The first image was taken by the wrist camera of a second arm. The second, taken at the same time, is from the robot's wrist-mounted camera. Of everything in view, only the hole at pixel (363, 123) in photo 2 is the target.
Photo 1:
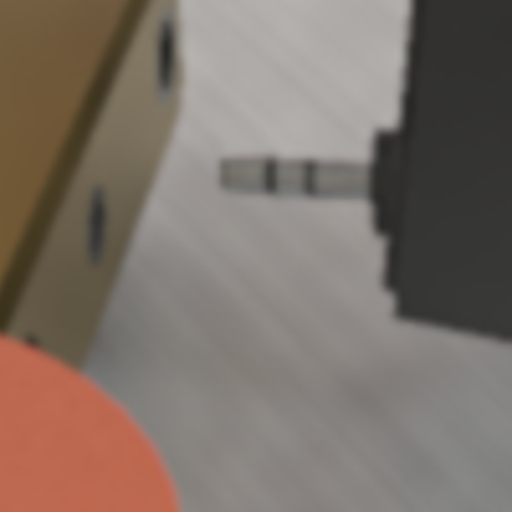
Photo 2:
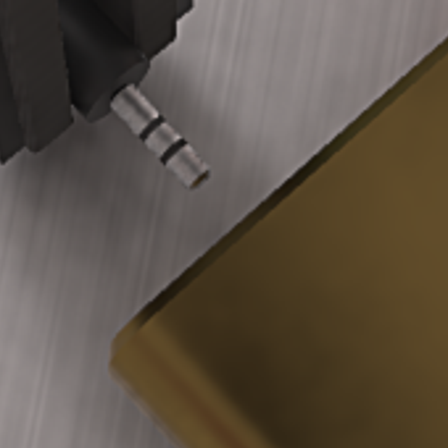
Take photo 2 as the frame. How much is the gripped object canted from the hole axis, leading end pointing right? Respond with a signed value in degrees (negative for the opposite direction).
-0.8
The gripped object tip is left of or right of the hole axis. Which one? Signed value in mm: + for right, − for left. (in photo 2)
-17
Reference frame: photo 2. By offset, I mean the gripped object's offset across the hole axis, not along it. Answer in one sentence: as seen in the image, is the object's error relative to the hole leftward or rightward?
Its error is leftward.
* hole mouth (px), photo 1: (96, 225)
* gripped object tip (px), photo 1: (222, 172)
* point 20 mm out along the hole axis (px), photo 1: (330, 246)
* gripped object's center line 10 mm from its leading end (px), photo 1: (332, 179)
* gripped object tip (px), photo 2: (202, 182)
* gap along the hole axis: 8 mm
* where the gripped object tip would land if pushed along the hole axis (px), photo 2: (249, 231)
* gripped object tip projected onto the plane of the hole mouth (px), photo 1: (139, 166)
